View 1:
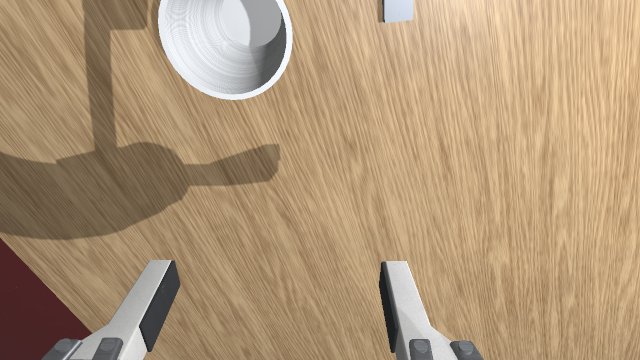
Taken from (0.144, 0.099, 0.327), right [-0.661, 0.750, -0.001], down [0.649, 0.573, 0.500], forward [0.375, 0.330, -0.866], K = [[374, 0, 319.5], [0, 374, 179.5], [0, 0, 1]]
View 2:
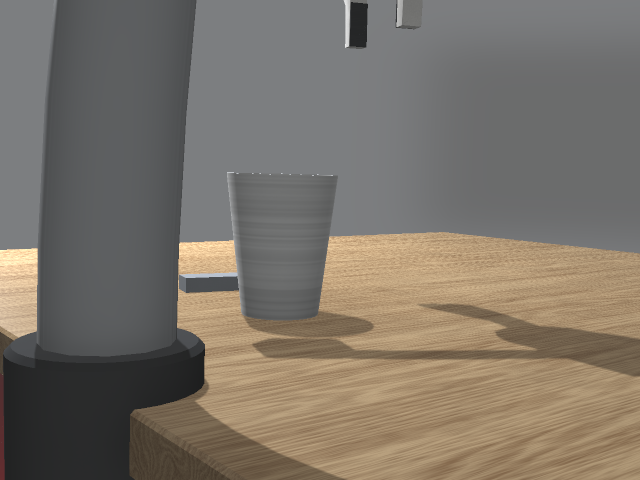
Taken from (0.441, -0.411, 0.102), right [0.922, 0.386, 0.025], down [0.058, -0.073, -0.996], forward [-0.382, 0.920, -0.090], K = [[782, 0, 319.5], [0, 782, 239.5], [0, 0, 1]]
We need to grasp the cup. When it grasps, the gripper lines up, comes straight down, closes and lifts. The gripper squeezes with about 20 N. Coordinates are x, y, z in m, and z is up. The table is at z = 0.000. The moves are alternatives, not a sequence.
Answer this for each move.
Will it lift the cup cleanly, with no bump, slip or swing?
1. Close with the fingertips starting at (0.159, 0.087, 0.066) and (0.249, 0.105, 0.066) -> Yes
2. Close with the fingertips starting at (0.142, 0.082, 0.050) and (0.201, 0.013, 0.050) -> No
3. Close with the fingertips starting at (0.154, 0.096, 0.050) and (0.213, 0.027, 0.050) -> No
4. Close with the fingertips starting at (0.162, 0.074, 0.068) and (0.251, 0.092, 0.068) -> Yes
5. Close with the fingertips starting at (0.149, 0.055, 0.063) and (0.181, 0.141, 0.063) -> No
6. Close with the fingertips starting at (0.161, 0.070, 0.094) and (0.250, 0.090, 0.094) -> Yes
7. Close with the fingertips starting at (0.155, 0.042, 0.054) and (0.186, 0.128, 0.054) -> No
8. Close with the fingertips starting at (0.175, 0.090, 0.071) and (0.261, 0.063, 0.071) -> No
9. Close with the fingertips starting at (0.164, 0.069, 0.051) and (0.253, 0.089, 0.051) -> Yes
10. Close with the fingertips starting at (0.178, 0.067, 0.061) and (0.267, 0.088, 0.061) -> No
